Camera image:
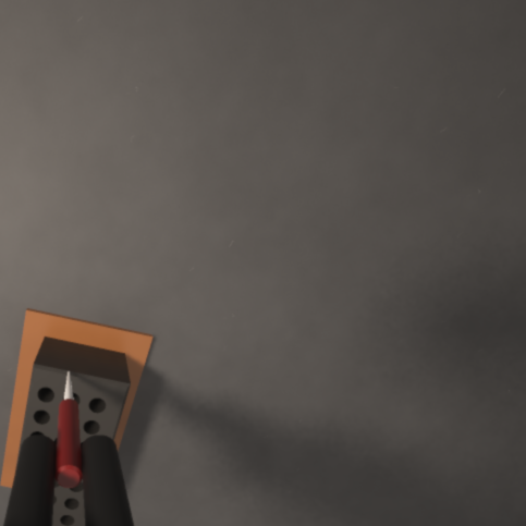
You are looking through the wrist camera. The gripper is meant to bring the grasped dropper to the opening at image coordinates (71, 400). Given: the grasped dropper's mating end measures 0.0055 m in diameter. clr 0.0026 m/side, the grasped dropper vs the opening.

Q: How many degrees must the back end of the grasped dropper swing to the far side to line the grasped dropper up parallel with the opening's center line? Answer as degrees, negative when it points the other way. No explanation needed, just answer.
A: 4

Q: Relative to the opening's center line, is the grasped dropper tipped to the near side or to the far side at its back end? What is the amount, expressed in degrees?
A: near side, 4°

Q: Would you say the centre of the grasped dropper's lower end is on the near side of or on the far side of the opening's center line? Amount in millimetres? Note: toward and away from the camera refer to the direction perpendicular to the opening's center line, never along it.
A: near side, 18.7 mm

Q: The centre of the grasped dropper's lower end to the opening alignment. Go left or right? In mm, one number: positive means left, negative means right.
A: -4.4

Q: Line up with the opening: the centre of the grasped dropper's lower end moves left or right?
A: right
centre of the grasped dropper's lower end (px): (68, 372)
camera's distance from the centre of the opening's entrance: 24.0 cm
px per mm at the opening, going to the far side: 1.4
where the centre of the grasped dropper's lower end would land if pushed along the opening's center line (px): (68, 371)
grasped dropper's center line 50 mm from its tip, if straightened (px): (61, 411)
